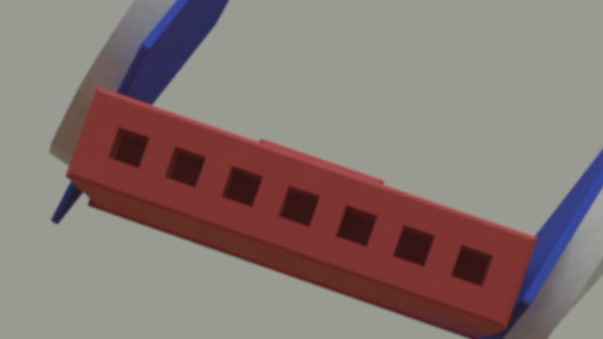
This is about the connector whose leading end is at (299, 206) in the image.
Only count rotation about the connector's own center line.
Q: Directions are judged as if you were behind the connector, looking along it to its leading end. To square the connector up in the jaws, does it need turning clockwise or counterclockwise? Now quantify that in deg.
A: 15° counterclockwise

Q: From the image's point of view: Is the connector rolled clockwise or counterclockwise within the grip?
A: Counterclockwise

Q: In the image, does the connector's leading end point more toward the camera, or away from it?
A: Toward

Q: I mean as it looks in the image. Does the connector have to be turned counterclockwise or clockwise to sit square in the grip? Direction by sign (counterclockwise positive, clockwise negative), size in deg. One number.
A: -15

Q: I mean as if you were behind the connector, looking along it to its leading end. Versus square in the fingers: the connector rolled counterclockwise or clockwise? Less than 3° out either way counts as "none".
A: Clockwise
